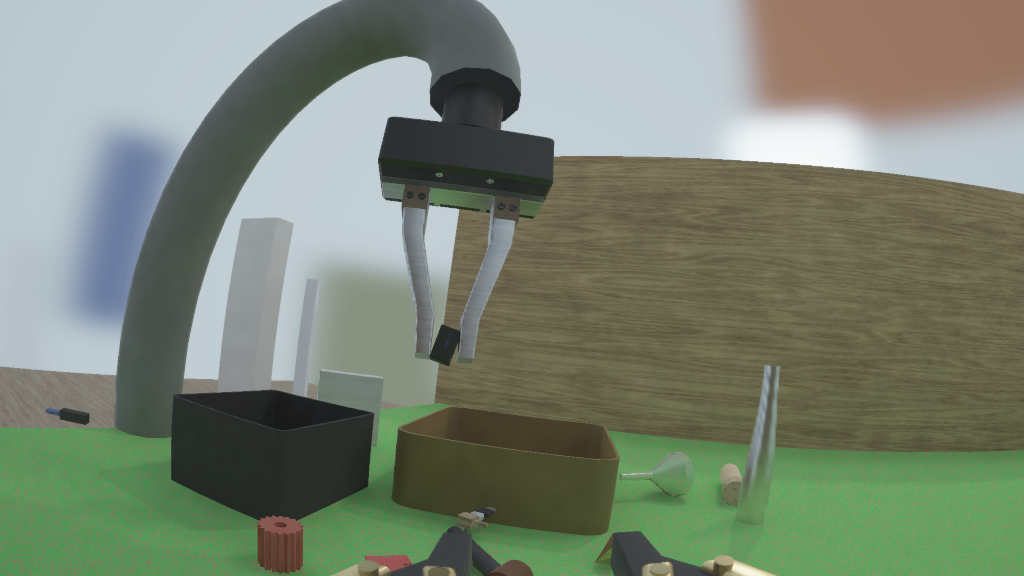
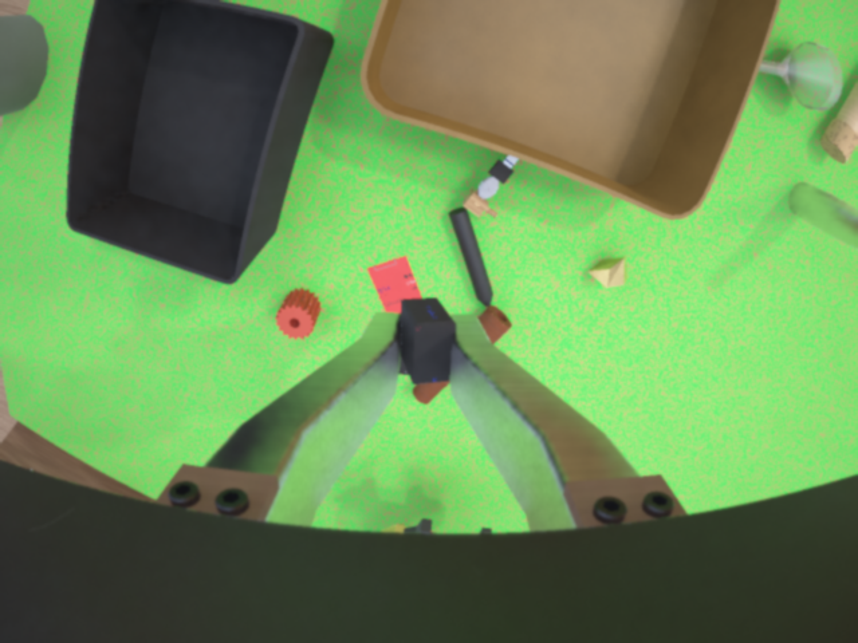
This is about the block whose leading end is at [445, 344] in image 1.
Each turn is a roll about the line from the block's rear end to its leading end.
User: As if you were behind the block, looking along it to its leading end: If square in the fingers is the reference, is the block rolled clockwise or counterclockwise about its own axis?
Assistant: Counterclockwise
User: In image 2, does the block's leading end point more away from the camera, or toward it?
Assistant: Away
